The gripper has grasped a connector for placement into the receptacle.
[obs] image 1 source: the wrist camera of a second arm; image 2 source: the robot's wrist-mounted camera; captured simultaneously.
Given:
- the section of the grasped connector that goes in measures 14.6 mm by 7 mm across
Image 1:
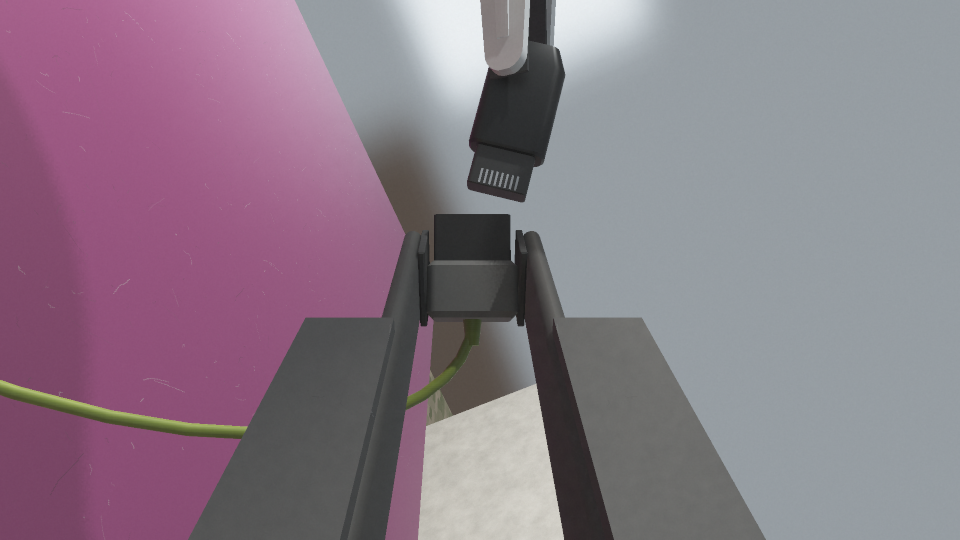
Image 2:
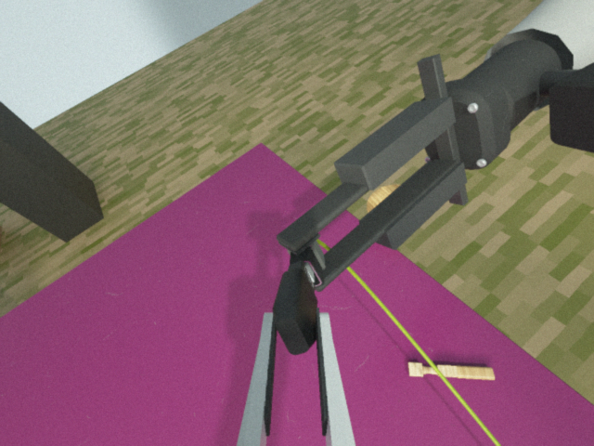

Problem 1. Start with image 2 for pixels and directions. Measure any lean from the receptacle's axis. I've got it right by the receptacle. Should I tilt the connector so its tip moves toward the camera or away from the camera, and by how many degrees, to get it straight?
Tip toward the camera, 14°
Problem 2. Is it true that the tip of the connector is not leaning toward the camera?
Yes
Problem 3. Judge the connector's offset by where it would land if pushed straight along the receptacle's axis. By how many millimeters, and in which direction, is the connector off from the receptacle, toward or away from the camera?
5 mm toward the camera
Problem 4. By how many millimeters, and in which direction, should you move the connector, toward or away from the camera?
5 mm away from the camera
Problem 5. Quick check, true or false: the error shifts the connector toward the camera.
True
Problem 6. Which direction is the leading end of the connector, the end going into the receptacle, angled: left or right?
right
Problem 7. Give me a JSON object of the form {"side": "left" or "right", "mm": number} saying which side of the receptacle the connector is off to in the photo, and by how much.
{"side": "left", "mm": 2}
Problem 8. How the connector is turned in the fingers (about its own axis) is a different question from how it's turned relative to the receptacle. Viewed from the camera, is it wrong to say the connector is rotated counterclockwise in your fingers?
No
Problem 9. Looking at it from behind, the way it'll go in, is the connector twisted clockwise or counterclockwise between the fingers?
counterclockwise
